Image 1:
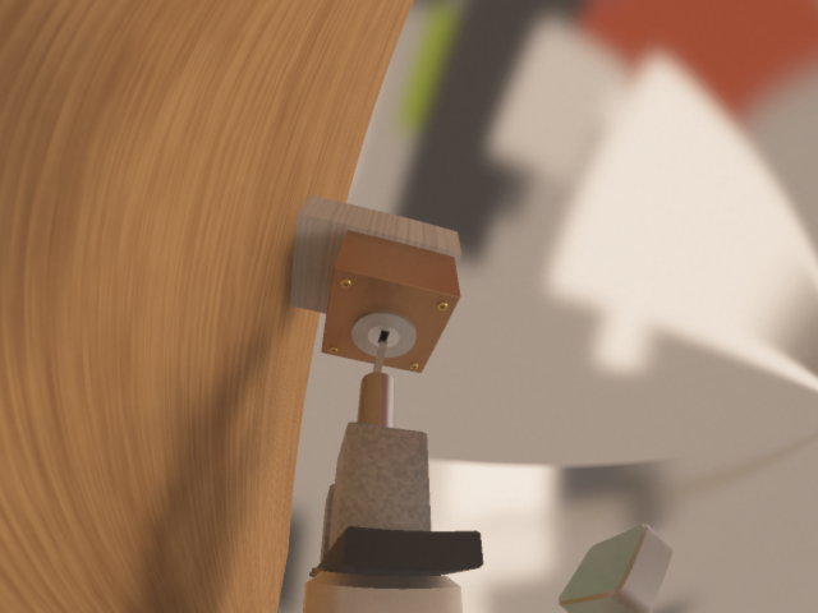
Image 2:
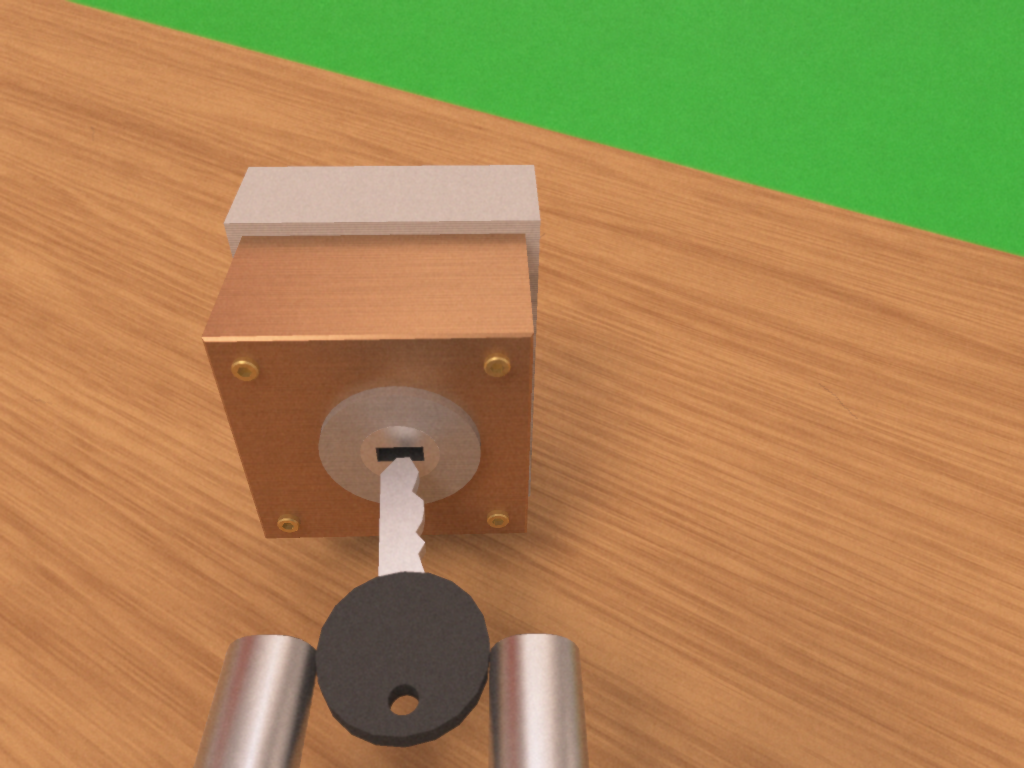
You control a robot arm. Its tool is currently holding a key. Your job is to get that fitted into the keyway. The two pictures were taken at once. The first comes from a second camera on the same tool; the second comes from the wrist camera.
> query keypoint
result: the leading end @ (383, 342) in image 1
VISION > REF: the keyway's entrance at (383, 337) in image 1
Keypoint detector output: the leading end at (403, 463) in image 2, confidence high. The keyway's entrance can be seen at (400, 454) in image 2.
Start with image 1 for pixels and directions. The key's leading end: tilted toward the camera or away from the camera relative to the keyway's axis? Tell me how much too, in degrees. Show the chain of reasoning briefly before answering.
If it were straight, the key would be seen about 48° from end-on
It's seen about 51° from end-on
Its rear end leans 51 - 48 = 3° away from the camera, so its leading end points toward the camera
Answer: toward, 3°

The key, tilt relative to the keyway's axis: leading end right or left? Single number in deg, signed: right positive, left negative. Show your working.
Leading end at (383, 342)
10 mm back along its center line: (378, 361)
If it were straight, that would be at (381, 361)
The difference has a component of 2.4 px left
At about 2.58 px/mm, that's 2.4 / 2.58 = 0.9 mm
Its rear end leans asin(0.9 / 10) = 5° that way, so its leading end points right
Answer: 5

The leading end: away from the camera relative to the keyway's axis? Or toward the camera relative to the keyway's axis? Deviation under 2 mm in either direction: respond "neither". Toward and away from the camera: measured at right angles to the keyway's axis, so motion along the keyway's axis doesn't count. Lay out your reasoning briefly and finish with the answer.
Image 1: leading end at (383, 342), keyway at (383, 337)
Image 2: leading end at (403, 463), keyway at (400, 454)
Let g be the gap along the axis, d the offset away from image 1's camera, and s the offset to the right in image 1
s ≈ 0.2 mm
In image 1 it looks 2.2 mm out along the axis: 0.73 g + 0.69 d = 2.2
In image 2 it looks 0.7 mm across the axis (right is positive): 0.96 d - 0.29 s = 0.7
Solving: g = 2.3 mm, d = 0.8 mm
Answer: neither
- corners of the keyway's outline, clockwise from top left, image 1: (381, 329), (389, 331), (385, 344), (377, 342)
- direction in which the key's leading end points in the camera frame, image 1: [0.12, -0.68, 0.72]
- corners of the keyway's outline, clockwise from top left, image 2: (375, 447), (423, 446), (424, 460), (377, 461)
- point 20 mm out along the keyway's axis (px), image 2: (390, 553)
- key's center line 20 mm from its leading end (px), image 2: (404, 571)
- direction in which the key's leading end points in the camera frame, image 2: [-0.09, -0.73, 0.68]
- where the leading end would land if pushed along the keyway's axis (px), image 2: (404, 452)
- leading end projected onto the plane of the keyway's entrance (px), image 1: (383, 338)
